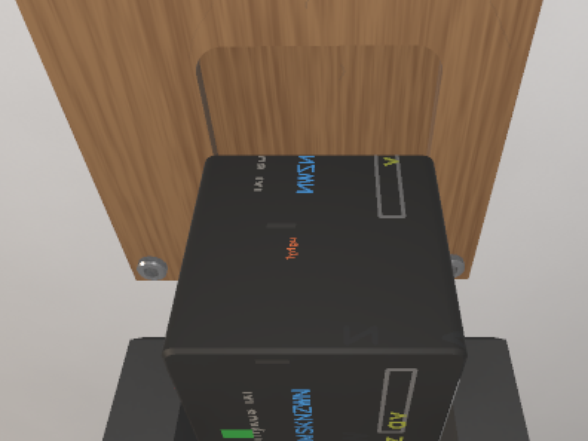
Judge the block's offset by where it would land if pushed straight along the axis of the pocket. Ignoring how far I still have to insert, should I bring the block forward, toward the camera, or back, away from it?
I should bring it forward.
